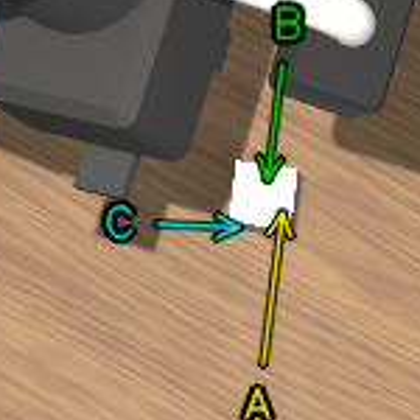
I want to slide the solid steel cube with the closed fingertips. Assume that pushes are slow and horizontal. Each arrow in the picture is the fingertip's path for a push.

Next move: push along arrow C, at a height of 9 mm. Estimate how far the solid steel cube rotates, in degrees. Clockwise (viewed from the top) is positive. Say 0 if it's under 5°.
-13
